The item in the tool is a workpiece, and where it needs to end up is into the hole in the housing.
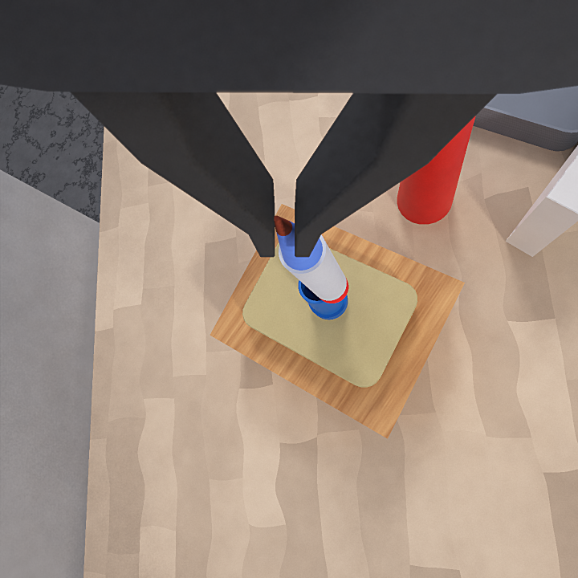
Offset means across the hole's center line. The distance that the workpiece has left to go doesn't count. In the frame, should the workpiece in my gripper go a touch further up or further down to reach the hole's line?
up

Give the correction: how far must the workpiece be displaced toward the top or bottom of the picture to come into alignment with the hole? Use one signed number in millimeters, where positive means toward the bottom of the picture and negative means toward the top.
-2.6 mm

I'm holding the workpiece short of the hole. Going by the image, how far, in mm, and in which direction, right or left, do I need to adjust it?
8.9 mm, left

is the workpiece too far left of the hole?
no

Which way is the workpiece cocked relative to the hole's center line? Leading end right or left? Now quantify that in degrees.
right, 2°

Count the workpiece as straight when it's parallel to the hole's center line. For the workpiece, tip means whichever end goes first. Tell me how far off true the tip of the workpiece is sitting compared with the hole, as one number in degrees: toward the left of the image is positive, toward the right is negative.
-2°

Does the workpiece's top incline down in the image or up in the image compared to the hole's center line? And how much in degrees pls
down, 1°

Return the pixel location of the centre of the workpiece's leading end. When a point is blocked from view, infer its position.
(332, 287)

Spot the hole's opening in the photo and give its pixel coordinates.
(317, 284)

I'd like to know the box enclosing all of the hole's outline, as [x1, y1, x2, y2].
[301, 268, 333, 300]

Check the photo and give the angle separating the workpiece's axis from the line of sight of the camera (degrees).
14°

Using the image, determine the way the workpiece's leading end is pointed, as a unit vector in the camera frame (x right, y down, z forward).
[0.26, 0.18, 0.95]

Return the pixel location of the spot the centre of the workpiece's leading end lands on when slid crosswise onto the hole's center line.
(316, 283)

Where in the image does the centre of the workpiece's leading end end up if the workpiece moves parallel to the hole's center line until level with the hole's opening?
(332, 288)

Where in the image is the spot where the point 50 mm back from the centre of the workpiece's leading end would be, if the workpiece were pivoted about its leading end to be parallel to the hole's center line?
(318, 263)
